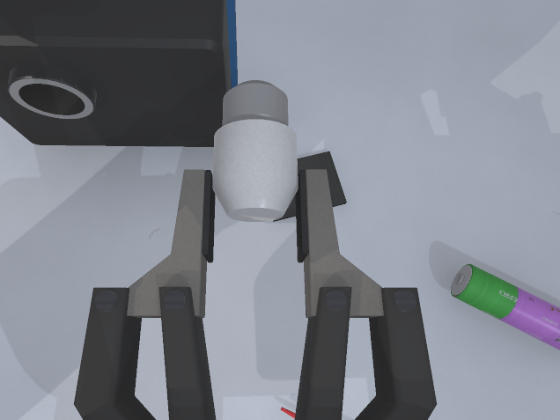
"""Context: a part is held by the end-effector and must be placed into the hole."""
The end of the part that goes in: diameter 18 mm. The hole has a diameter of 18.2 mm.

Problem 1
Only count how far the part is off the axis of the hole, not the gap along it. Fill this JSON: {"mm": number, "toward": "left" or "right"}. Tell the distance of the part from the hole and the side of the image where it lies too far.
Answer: {"mm": 56, "toward": "right"}
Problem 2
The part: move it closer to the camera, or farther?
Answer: Farther
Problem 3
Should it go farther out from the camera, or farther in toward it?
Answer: Farther out from the camera, 28 mm.
